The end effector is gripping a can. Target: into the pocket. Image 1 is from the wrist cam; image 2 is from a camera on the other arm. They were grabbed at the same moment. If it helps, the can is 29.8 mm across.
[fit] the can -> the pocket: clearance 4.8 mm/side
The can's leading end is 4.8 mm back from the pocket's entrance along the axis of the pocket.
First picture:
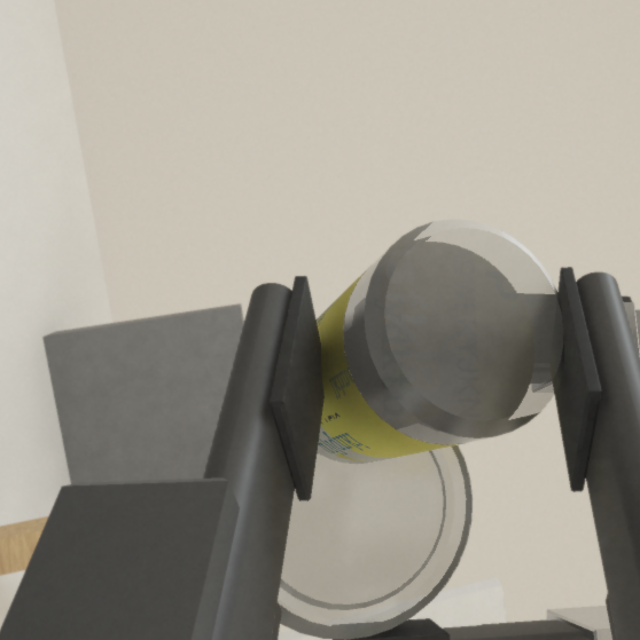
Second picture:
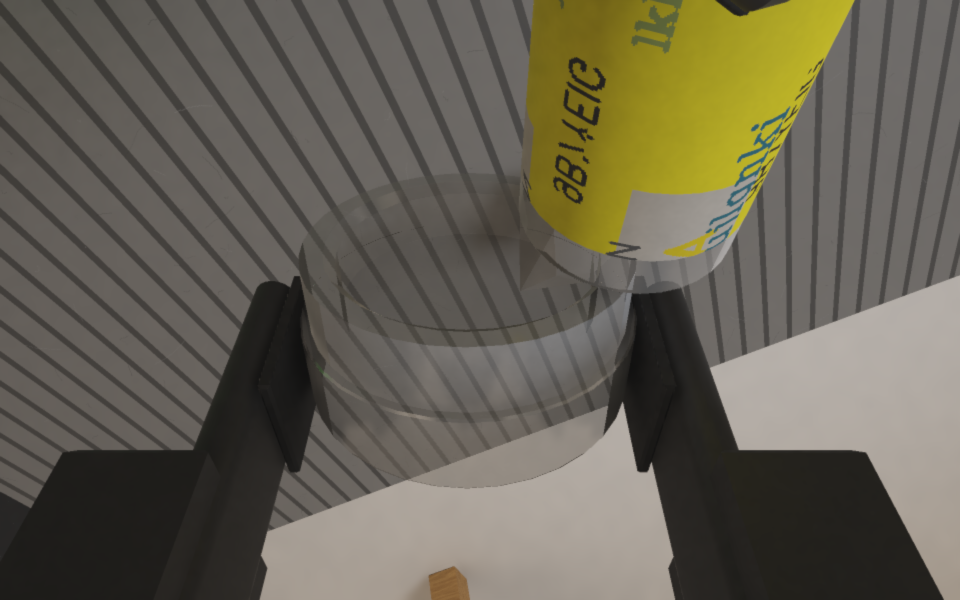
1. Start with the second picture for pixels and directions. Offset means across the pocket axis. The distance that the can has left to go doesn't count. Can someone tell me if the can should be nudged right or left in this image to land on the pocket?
It should be nudged left.
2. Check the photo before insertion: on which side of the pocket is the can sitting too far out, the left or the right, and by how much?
The right, 22 mm
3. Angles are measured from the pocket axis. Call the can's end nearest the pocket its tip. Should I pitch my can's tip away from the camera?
No.
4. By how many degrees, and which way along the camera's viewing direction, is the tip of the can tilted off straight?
19.0° away from the camera
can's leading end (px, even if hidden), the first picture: (353, 388)
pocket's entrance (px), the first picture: (346, 503)
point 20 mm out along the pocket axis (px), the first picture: (340, 503)
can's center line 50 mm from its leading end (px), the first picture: (457, 332)
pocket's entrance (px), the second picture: (468, 241)
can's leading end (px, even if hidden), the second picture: (622, 217)
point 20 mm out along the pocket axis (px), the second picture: (466, 108)
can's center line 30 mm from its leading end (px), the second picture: (676, 18)
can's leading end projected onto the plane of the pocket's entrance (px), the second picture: (617, 246)
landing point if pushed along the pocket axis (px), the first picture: (354, 391)
